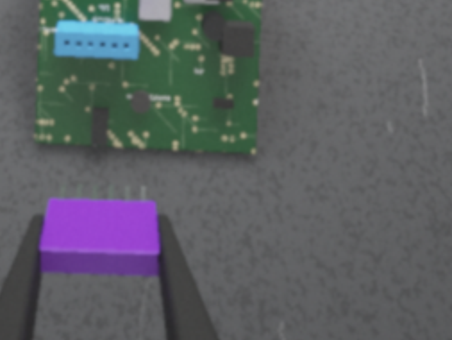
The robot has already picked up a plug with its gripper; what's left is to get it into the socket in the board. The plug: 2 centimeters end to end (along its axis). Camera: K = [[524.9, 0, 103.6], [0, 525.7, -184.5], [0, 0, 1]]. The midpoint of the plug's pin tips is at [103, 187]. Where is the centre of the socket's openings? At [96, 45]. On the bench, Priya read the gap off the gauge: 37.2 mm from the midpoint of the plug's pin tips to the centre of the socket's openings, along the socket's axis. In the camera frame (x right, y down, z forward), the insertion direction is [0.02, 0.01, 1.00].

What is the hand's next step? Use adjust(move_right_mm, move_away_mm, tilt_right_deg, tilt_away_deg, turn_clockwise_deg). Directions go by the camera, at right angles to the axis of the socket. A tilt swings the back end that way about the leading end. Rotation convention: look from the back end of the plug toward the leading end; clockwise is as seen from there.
adjust(-3.4, -15.5, 1, 1, 2)
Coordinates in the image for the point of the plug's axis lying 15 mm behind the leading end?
[100, 240]
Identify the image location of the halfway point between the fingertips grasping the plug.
[100, 235]
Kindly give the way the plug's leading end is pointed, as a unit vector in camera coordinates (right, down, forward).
[0.04, 0.02, 1.00]
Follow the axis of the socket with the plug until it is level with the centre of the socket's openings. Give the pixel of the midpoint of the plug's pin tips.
[105, 99]
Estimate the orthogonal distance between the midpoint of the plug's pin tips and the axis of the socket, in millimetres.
15.9 mm
